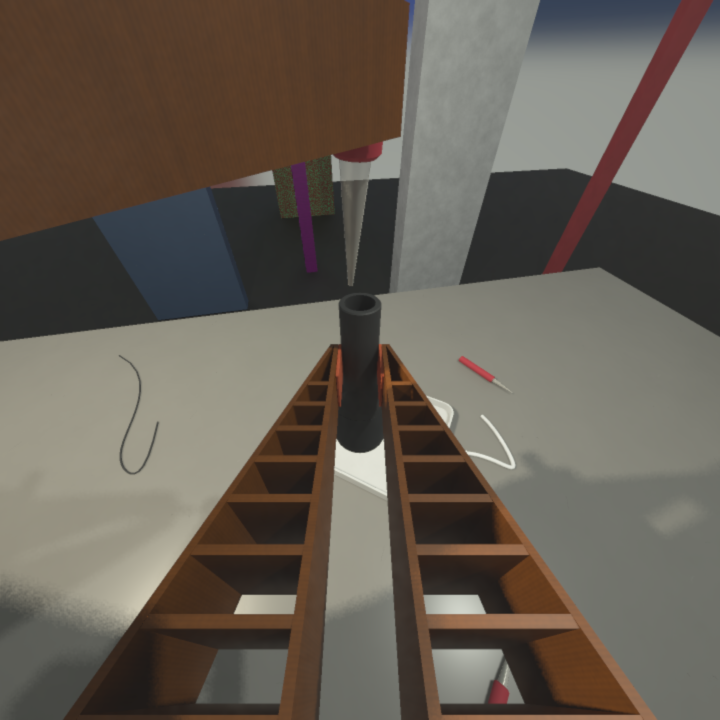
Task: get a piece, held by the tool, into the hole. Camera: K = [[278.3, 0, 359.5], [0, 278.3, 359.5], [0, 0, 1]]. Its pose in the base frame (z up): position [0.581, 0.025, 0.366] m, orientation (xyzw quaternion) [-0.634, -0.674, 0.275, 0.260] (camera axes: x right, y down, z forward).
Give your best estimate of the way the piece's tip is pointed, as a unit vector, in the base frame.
[-0.08, -0.06, -1.00]
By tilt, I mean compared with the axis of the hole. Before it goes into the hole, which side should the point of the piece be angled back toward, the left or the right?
It should be angled back toward the right.
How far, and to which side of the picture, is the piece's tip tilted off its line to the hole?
3° to the left
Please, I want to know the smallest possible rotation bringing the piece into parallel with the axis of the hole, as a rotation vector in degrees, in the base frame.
[4, -8, 0]
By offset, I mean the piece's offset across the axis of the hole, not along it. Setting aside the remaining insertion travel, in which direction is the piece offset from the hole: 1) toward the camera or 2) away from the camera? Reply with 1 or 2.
1
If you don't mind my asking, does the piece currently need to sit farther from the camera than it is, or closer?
farther
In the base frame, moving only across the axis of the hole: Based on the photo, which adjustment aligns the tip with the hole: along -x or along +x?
-x
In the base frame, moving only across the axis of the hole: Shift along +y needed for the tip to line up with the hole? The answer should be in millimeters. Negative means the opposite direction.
2.9
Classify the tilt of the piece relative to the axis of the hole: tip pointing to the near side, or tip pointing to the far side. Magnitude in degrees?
far side, 9°
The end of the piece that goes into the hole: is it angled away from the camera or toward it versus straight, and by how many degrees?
Away from the camera, 9°
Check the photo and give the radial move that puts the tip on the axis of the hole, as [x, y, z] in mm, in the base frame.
[-3.7, 2.9, -0.2]
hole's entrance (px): (359, 302)
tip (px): (350, 284)
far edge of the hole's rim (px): (359, 294)
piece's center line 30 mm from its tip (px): (354, 180)
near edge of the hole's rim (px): (360, 311)
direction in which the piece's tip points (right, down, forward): [-0.06, 0.64, 0.77]
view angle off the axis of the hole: 60°
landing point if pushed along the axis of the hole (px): (351, 307)
